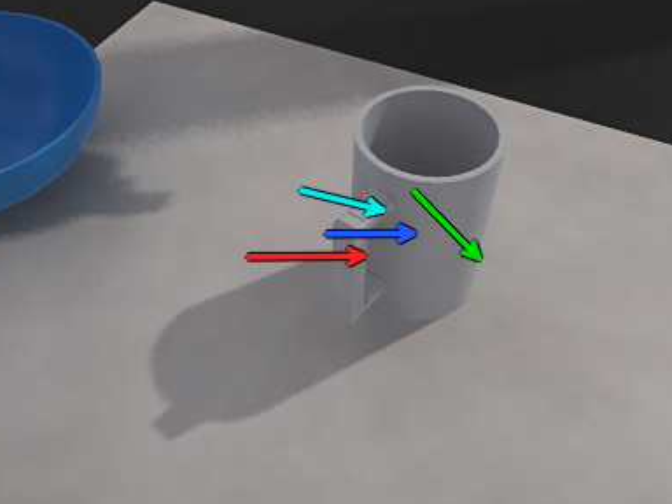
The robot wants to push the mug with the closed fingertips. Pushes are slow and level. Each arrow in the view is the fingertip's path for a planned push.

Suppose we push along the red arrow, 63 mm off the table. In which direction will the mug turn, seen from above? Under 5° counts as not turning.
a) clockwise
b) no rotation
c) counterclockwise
c
